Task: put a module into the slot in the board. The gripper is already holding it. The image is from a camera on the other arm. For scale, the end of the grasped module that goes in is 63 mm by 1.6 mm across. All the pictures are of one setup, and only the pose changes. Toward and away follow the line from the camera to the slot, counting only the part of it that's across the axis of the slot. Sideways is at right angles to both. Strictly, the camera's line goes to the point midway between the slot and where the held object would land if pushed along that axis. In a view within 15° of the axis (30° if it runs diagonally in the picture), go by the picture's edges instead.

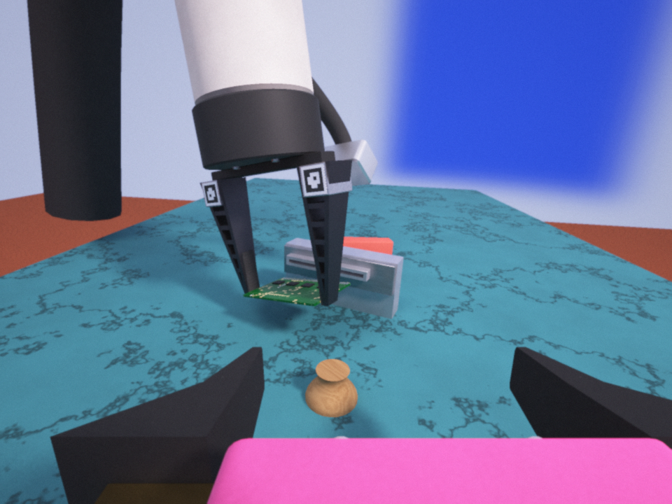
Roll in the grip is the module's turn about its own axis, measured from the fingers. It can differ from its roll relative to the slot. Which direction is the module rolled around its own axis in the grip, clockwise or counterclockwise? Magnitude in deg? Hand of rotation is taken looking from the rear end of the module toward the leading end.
0°
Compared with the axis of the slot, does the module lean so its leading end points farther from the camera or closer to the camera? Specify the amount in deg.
closer, 7°
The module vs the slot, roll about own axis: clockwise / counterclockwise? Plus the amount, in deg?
counterclockwise, 12°
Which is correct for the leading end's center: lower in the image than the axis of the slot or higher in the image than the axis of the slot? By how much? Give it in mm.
lower, 3.1 mm
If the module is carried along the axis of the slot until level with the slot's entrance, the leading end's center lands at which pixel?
(324, 272)

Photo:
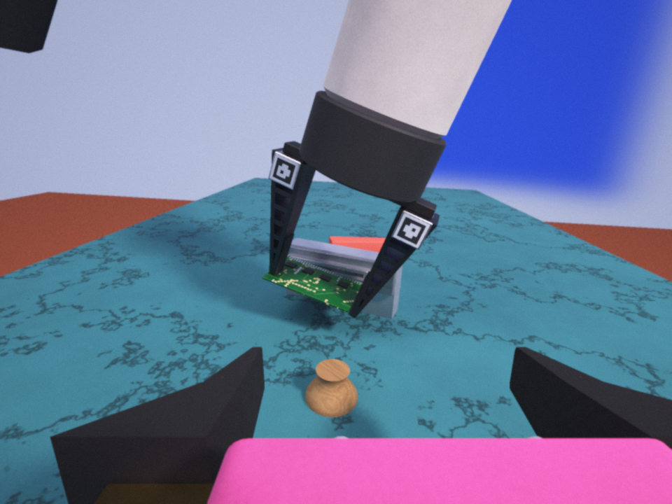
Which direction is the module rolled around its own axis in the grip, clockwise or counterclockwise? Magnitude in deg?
counterclockwise, 7°
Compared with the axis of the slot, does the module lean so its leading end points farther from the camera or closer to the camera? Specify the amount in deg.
farther, 1°
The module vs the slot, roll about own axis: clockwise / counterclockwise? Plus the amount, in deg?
clockwise, 12°
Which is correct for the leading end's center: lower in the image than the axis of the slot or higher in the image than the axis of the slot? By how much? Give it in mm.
lower, 1.9 mm
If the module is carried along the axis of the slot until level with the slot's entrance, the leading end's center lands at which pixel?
(327, 268)

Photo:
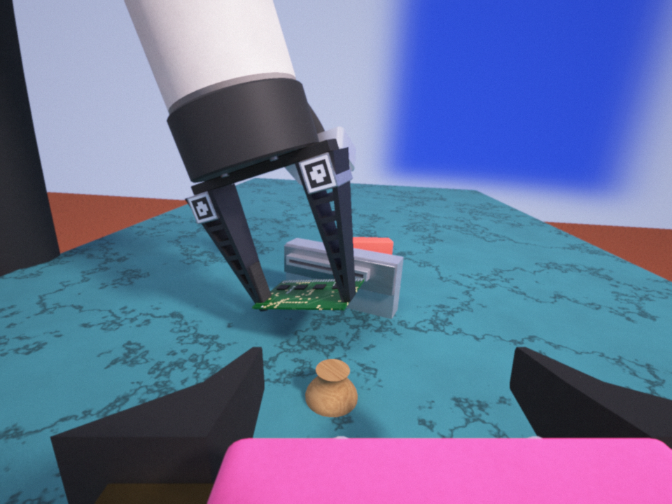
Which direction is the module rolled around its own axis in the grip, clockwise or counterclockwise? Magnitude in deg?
clockwise, 6°
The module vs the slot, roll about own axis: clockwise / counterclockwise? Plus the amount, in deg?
counterclockwise, 13°
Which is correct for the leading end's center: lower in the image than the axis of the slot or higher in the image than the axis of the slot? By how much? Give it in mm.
lower, 6.0 mm
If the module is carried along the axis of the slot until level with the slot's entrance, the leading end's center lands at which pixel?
(336, 268)

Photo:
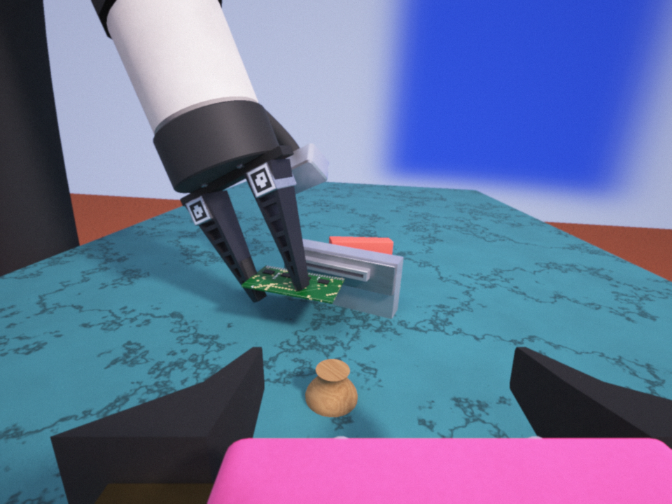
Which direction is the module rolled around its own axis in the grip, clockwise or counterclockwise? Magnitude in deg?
clockwise, 29°
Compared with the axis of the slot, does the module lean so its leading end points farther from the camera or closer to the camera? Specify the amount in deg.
farther, 9°
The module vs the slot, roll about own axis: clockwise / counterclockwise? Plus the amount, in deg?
clockwise, 2°
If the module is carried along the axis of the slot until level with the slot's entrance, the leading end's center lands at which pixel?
(310, 268)

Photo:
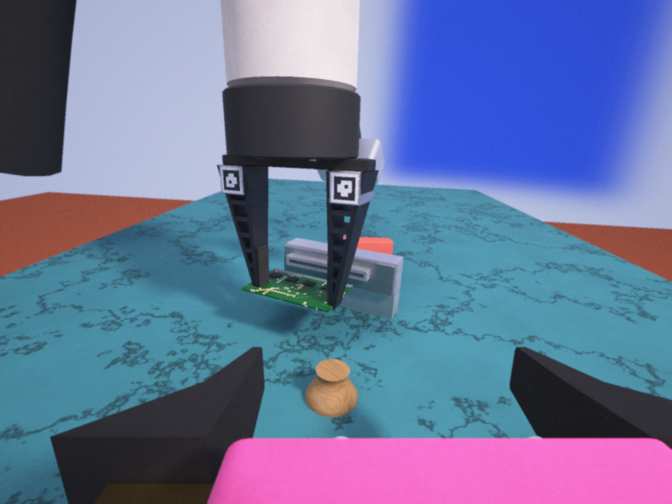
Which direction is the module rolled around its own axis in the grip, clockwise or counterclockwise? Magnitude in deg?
clockwise, 2°
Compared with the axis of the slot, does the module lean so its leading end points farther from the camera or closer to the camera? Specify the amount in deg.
0°
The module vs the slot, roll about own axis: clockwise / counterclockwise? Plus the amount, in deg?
0°
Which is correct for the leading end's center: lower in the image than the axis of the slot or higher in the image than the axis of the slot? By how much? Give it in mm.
lower, 0.4 mm
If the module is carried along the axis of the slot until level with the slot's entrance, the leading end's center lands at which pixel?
(324, 268)

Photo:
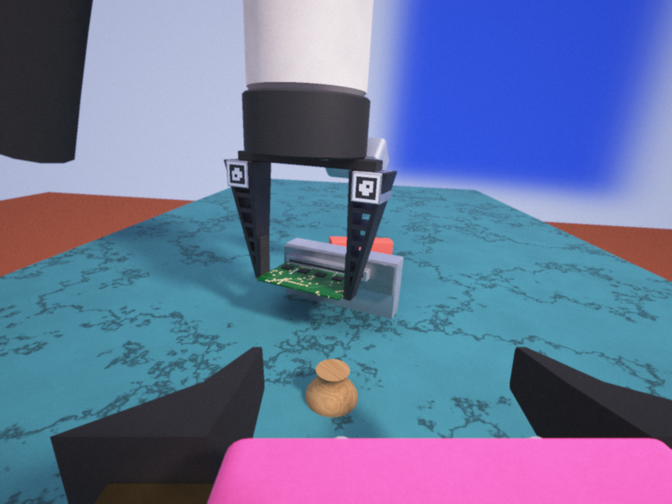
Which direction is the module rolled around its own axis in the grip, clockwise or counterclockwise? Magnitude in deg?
0°
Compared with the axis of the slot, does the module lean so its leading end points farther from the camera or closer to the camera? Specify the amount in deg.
0°
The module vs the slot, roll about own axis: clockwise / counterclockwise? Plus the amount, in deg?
0°
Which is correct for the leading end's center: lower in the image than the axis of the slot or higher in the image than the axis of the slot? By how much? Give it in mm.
0.0 mm
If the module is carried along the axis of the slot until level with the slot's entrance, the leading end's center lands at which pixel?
(324, 268)

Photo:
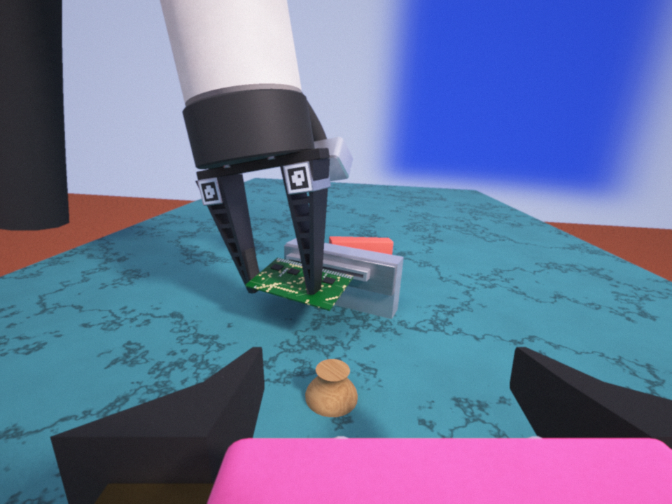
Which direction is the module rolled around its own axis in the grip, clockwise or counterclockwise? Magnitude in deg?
clockwise, 15°
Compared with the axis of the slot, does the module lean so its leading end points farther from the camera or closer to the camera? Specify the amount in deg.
closer, 7°
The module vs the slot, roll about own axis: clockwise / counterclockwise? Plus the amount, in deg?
clockwise, 2°
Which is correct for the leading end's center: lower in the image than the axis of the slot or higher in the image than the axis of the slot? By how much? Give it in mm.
higher, 5.3 mm
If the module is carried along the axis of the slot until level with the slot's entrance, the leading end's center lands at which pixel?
(321, 262)

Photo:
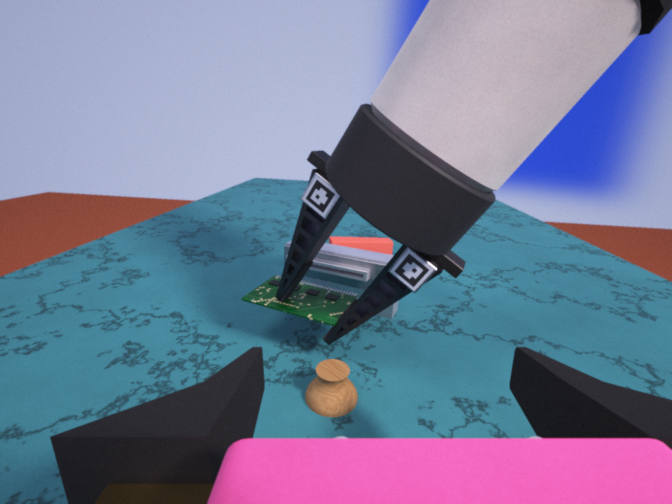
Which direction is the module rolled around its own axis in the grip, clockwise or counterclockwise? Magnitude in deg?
counterclockwise, 30°
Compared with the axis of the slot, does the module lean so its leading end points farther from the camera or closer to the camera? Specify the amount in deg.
0°
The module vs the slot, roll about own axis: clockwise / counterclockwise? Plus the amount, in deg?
clockwise, 1°
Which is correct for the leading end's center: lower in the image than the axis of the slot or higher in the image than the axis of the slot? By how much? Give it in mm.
lower, 5.5 mm
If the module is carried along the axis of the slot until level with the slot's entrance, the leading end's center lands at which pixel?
(332, 271)
